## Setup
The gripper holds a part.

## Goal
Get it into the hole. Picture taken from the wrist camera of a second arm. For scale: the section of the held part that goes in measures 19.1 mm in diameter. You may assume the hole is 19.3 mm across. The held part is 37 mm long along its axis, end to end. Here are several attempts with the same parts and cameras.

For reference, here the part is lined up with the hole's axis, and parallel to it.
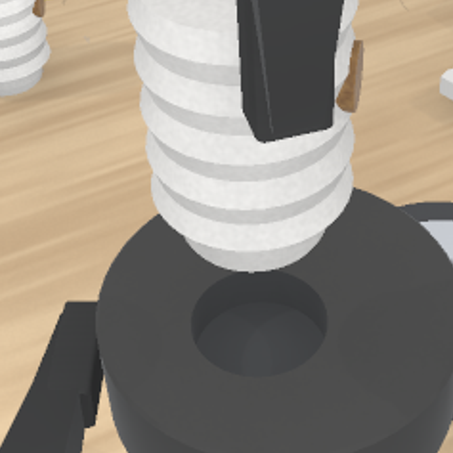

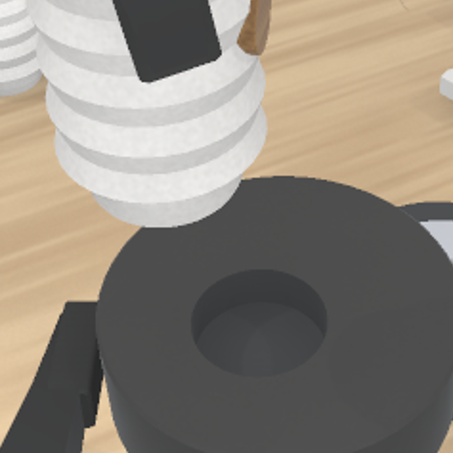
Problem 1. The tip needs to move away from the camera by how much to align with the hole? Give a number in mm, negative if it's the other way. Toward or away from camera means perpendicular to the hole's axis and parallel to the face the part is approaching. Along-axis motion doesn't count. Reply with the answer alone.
0.1
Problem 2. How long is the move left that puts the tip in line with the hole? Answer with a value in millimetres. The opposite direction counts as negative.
-10.5
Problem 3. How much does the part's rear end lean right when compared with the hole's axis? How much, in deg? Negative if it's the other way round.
0
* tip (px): (166, 175)
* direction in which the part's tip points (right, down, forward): [0.03, 0.79, 0.62]

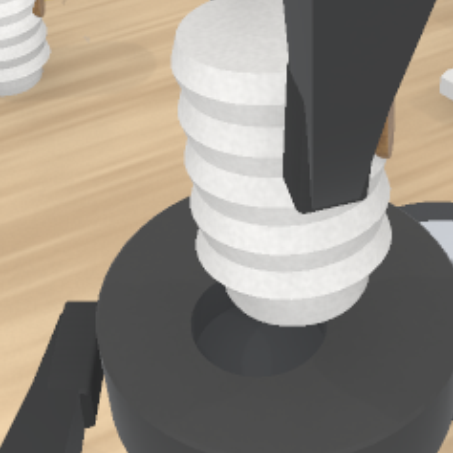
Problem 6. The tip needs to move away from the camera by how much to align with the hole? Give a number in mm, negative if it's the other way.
2.5
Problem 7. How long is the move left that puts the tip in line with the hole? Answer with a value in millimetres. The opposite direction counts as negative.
5.3
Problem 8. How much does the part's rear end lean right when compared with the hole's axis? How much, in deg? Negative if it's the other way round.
-3
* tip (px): (296, 279)
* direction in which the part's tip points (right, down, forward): [0.08, 0.87, 0.49]

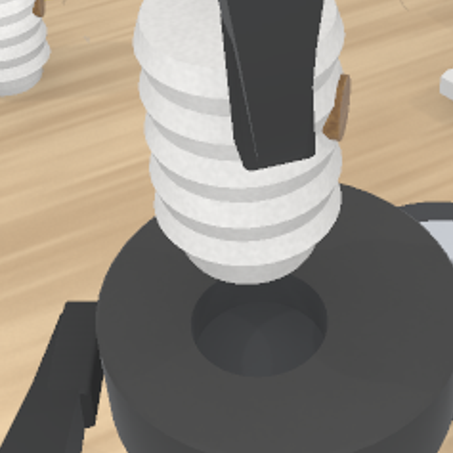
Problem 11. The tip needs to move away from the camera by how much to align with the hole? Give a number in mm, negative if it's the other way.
-6.3
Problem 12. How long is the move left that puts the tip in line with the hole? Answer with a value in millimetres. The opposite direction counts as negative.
-0.7
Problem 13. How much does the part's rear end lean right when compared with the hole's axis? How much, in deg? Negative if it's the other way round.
0
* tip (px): (249, 234)
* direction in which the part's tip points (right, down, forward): [0.03, 0.79, 0.62]

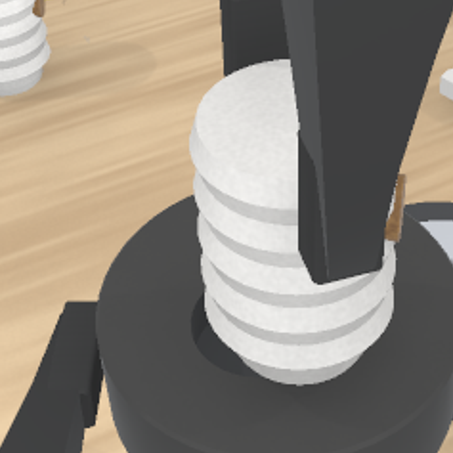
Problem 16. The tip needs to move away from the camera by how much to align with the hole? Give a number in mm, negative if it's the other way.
3.4
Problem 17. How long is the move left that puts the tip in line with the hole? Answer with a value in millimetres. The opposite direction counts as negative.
5.6
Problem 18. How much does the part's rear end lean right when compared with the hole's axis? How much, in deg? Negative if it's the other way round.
0
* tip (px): (299, 331)
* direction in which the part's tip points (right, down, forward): [0.03, 0.81, 0.59]
